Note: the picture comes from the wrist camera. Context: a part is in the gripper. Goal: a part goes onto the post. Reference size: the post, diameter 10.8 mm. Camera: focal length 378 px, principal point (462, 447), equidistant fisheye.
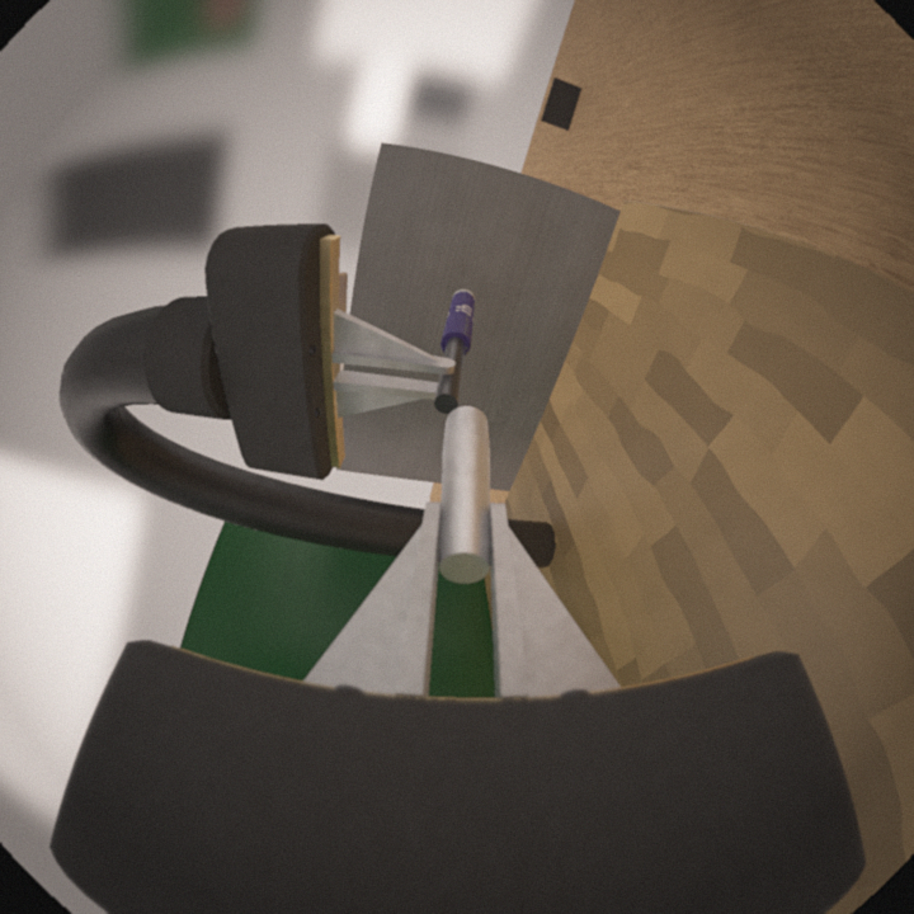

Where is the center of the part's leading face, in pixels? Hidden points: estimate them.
(466, 424)

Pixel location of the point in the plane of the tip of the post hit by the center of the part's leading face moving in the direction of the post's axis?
(467, 408)

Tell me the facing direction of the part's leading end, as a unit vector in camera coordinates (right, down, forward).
[0.02, -0.54, 0.84]

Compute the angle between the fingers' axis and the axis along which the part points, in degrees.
0.0°

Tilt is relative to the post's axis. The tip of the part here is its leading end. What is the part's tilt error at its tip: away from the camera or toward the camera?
The tip is off by 6.9° away from the camera.

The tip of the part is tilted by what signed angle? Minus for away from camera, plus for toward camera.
-6.9°

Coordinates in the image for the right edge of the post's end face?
(457, 405)

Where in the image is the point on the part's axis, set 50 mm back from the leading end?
(465, 503)

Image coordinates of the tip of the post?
(445, 404)

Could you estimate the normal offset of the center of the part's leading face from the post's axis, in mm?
10.0 mm
